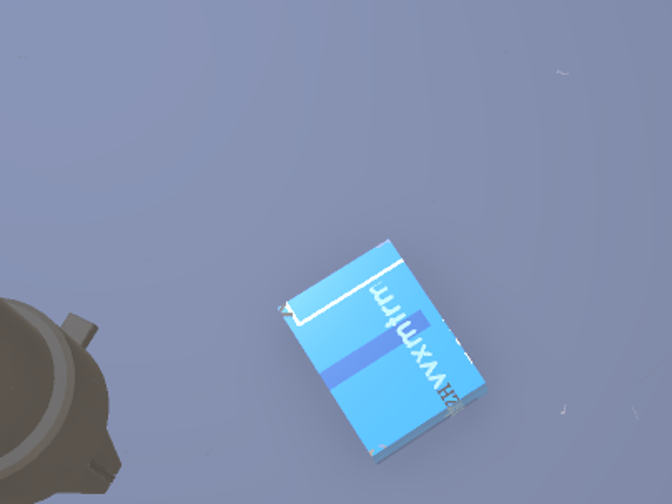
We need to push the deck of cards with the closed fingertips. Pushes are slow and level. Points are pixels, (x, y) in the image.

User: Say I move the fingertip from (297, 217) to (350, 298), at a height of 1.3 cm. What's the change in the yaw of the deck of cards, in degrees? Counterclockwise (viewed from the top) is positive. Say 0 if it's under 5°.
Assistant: 0
